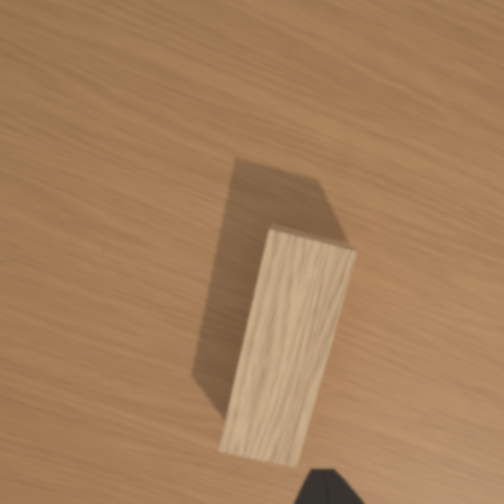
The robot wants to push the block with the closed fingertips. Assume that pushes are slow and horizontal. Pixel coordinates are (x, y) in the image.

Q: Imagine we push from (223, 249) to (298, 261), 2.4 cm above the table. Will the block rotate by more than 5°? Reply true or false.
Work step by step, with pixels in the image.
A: In the image, it goes mostly right.
The center of mass is at (284, 346).
The push's line passes above the center of mass.
Pushing right, above the center of mass, turns it clockwise.
Answer: true
